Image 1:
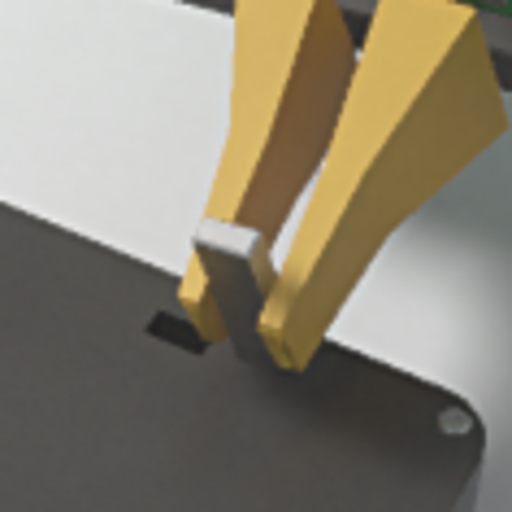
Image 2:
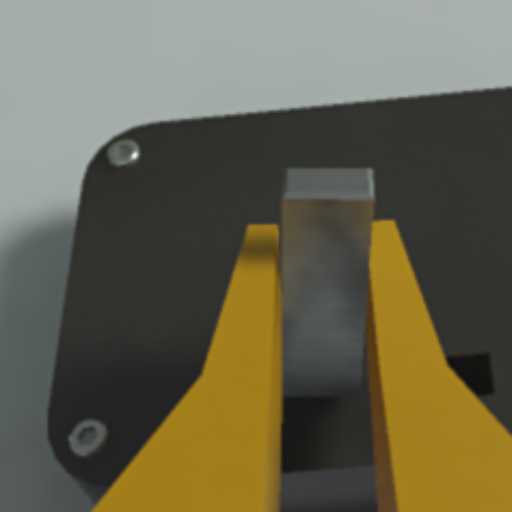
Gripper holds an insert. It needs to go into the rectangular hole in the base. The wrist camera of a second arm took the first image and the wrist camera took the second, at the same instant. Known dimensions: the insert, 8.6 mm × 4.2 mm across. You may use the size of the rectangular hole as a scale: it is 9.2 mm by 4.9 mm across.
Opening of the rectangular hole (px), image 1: (180, 332)
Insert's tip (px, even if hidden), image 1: (272, 358)
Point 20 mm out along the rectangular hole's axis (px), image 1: (182, 237)
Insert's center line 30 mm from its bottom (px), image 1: (226, 236)
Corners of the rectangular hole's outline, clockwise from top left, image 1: (160, 308), (217, 333), (201, 356), (144, 331)
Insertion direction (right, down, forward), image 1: [0.03, 0.70, 0.71]
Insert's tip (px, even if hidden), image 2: (320, 382)
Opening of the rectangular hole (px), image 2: (449, 376)
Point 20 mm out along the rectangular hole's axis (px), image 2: (441, 288)
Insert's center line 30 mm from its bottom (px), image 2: (328, 183)
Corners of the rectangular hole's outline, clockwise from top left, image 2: (406, 359), (487, 352), (493, 393), (410, 400)
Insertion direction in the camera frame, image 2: [0.10, 0.64, 0.76]
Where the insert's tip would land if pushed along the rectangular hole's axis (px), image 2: (323, 391)
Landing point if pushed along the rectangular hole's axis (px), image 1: (271, 368)
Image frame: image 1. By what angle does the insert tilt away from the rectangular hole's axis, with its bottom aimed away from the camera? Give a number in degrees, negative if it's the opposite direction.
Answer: +7
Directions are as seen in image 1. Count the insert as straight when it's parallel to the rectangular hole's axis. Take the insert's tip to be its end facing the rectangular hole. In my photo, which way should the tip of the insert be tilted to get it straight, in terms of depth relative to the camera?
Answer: Toward the camera
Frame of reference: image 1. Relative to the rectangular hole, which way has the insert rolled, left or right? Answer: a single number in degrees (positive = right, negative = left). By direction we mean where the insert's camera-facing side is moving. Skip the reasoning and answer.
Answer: 0
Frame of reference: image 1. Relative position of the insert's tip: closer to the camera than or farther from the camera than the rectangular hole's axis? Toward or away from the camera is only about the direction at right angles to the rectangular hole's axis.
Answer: Closer
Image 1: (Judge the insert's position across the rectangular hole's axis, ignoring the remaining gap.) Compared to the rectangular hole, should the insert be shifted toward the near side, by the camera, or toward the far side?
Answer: Toward the far side, 5.9 mm.
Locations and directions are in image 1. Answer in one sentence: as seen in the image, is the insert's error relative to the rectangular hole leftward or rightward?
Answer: Its error is rightward.
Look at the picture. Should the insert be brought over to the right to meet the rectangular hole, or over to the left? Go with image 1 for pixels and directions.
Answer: left
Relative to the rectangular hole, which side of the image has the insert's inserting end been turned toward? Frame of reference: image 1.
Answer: Right
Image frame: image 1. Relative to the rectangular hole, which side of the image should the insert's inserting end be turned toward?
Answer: Left
